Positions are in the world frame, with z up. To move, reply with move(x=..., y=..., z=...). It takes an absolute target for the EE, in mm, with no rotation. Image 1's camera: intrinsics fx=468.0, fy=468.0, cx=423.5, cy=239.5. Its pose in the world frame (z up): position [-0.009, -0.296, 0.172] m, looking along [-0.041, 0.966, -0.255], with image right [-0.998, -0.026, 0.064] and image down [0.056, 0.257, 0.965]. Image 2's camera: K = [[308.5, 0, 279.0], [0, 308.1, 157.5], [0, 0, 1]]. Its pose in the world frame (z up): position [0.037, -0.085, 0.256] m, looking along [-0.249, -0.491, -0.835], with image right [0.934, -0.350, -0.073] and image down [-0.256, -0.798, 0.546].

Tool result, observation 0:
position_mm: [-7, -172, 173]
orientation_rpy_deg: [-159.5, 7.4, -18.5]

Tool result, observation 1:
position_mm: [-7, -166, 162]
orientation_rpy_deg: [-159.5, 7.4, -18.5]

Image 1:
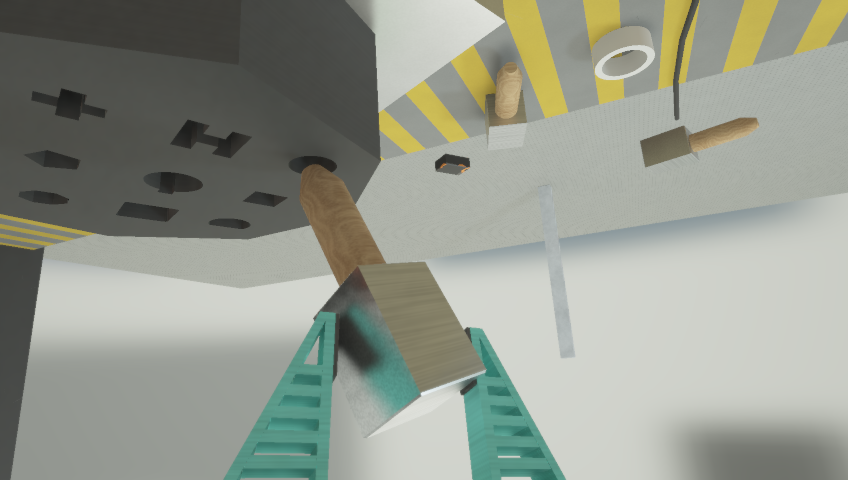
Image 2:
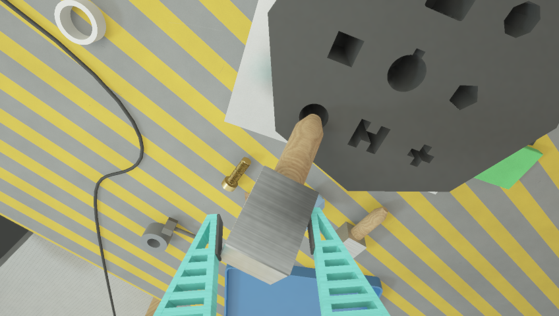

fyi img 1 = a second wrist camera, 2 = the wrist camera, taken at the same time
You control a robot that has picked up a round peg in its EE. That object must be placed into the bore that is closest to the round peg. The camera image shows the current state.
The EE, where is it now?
[-7, -166, 162]
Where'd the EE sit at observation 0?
[-7, -172, 173]
